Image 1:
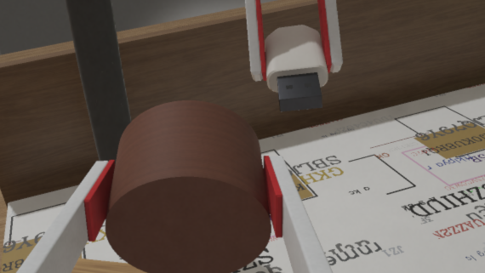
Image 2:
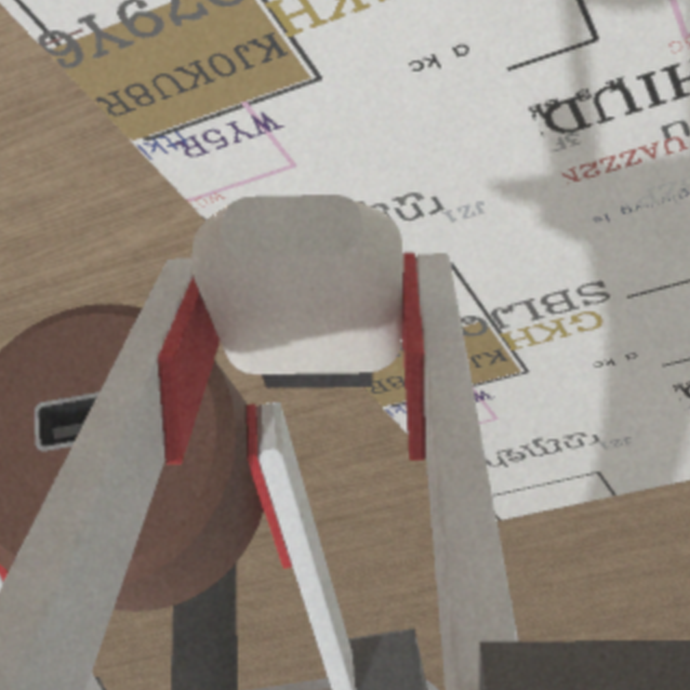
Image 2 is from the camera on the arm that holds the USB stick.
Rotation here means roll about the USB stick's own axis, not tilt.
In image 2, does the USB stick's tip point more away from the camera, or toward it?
Away

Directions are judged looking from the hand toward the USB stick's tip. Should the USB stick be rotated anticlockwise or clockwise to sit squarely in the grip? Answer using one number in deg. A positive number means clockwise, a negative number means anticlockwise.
0
